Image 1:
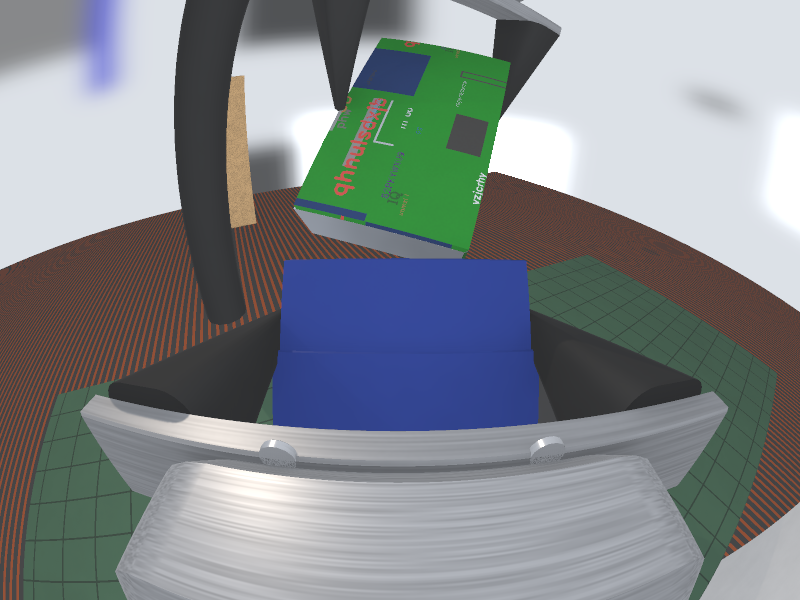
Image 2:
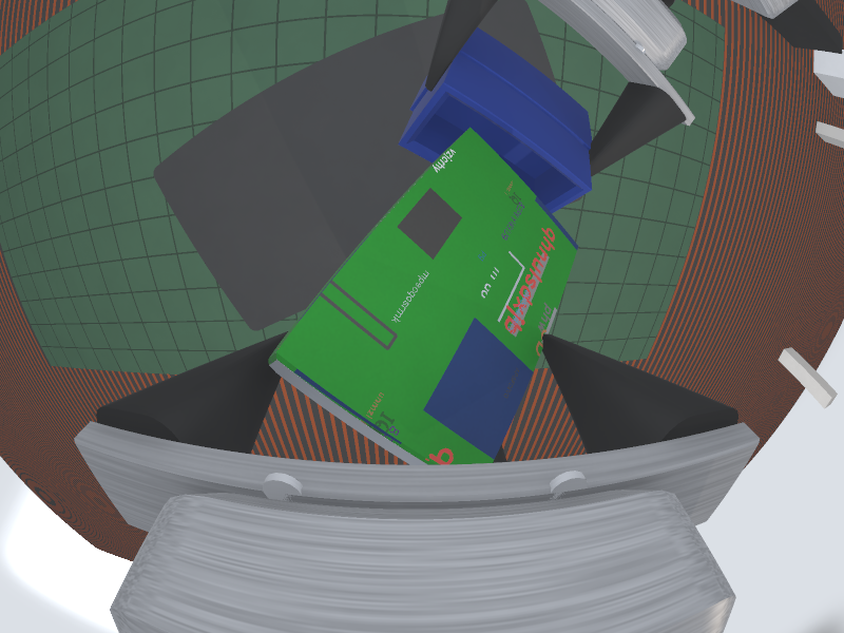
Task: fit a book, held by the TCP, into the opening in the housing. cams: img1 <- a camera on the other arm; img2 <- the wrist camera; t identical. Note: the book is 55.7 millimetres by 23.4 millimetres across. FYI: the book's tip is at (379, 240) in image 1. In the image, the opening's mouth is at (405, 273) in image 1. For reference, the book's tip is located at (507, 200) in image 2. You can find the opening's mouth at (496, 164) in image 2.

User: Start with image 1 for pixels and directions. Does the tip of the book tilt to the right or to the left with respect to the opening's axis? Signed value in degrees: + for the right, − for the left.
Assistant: -17
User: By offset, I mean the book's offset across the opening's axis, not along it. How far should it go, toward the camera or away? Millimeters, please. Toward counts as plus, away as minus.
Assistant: +2.7 mm
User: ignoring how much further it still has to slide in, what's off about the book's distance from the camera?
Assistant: it's too far
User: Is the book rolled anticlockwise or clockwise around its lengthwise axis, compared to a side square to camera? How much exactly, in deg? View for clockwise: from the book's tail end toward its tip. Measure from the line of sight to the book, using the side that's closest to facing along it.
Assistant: Clockwise, 12°
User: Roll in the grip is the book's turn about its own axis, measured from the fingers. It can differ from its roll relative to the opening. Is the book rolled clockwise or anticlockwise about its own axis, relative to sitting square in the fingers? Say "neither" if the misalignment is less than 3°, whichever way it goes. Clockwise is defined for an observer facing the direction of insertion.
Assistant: Clockwise
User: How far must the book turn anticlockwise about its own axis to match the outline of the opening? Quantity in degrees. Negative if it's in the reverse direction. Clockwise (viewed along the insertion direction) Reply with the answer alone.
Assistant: 3
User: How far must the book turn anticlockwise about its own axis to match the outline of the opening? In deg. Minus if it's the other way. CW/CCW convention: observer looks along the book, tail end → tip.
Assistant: 3
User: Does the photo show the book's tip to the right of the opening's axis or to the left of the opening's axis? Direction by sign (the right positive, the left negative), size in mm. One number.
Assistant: -8.1
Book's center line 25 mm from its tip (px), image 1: (401, 177)
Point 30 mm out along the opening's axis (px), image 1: (404, 187)
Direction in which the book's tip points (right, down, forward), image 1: [-0.29, 0.94, -0.16]
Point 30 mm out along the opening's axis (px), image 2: (486, 227)
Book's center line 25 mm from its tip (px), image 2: (480, 245)
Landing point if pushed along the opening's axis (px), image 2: (509, 179)
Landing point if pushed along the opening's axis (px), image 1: (379, 275)
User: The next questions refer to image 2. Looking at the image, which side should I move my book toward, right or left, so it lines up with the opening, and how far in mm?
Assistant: Left, 5.5 mm
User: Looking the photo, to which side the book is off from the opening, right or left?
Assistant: Right
